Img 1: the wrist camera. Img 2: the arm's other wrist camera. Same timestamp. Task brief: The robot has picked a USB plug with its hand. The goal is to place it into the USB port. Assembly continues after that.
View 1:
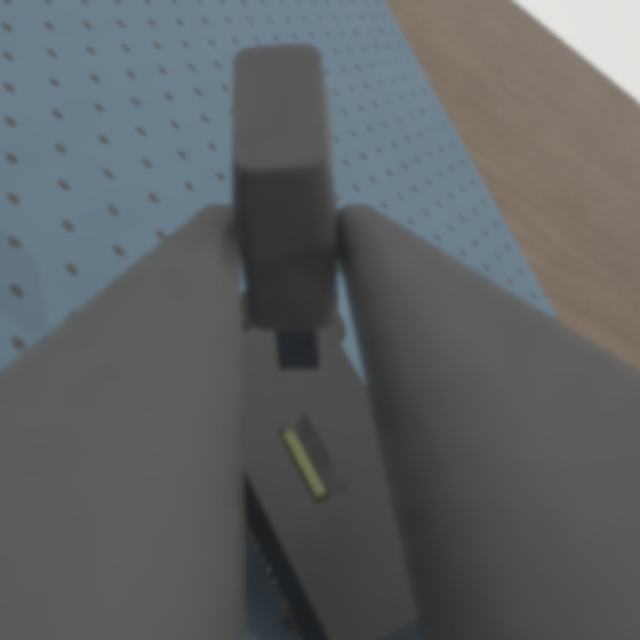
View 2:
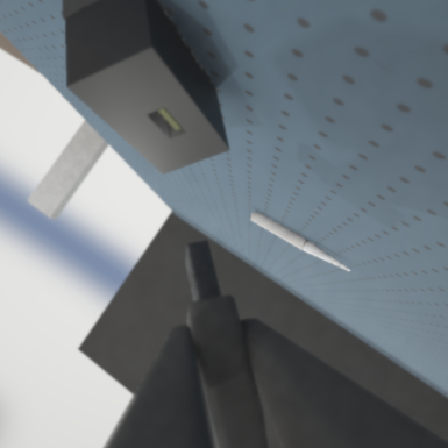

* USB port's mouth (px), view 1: (310, 457)
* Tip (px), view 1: (297, 322)
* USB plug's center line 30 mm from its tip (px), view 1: (283, 160)
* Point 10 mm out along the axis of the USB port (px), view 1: (312, 427)
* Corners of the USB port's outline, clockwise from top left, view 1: (274, 425), (305, 411), (348, 489), (316, 505)
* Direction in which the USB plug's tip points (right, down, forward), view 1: [0.09, 0.59, 0.80]
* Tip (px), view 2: (196, 251)
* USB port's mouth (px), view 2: (167, 123)
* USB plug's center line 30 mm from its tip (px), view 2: (231, 404)
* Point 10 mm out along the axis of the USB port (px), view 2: (172, 158)
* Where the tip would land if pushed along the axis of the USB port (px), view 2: (176, 130)
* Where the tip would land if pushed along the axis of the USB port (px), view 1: (293, 434)

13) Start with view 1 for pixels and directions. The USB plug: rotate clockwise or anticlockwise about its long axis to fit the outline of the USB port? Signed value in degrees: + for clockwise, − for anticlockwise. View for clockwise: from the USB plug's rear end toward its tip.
-25

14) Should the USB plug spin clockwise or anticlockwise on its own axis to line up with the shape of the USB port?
Anticlockwise

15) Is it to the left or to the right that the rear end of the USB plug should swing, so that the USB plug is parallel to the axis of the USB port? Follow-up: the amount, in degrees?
Right, 4°

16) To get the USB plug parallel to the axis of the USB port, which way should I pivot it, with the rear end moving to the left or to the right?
Right

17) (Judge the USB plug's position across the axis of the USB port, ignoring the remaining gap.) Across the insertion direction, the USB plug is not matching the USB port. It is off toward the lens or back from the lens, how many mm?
Back from the lens, 3 mm.

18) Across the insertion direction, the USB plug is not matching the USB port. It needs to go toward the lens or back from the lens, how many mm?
Toward the lens, 3 mm.

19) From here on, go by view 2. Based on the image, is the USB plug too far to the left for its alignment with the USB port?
No

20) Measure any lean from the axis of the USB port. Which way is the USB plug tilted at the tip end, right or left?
Left

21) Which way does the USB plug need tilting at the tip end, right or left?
Right
